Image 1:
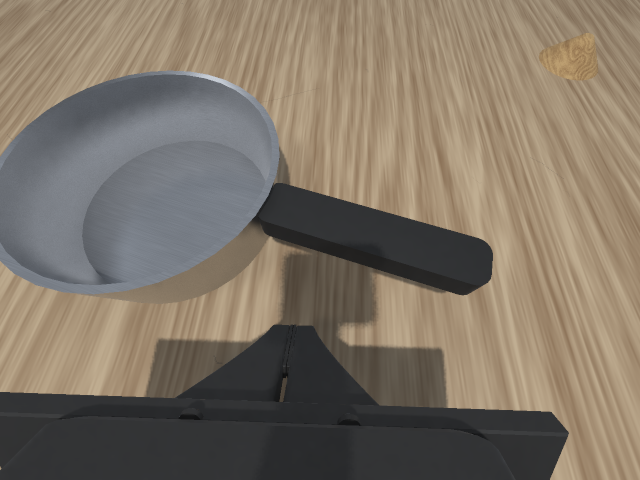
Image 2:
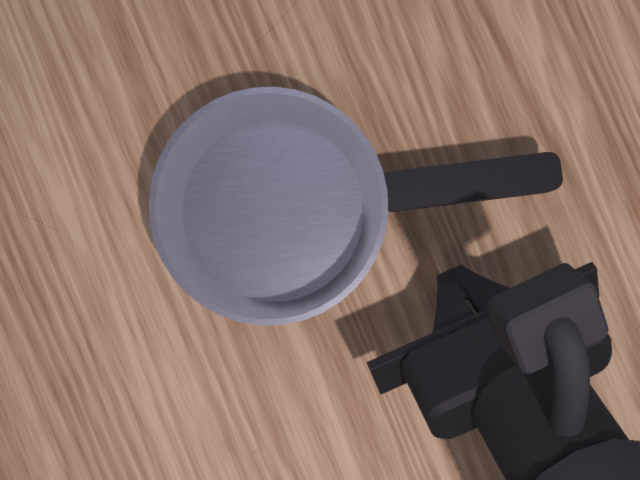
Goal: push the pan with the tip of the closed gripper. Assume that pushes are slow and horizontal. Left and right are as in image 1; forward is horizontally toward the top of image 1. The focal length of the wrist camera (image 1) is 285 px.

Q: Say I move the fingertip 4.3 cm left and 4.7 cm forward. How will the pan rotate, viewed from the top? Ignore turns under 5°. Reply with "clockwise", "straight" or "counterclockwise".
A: straight
